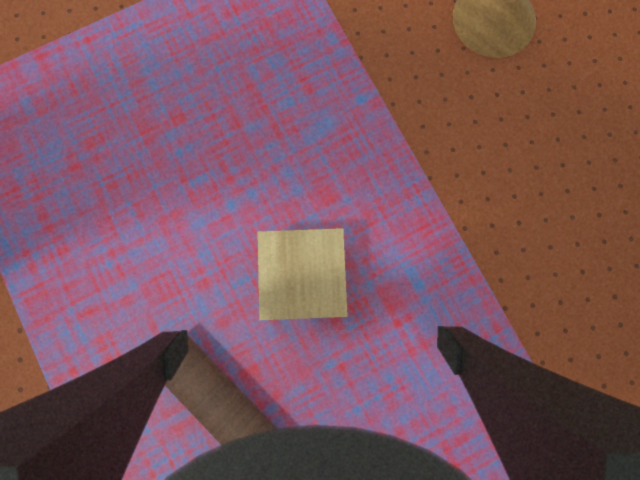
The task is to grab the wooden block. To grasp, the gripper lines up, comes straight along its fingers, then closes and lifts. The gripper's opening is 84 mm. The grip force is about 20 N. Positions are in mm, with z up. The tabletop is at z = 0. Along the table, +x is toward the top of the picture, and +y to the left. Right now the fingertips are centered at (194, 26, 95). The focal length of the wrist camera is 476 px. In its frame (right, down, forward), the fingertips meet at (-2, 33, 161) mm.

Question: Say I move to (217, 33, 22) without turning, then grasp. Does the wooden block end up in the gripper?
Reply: Yes.

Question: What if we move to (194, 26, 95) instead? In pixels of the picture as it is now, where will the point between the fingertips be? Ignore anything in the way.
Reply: (313, 338)

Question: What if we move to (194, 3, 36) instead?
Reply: (363, 331)
